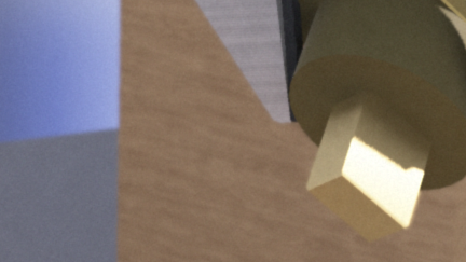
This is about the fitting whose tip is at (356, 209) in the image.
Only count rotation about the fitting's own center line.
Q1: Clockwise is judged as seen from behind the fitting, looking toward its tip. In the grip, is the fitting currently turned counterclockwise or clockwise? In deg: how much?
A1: clockwise, 28 degrees

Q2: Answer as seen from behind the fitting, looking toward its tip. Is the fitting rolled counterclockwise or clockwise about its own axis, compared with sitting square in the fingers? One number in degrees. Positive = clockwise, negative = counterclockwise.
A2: 28
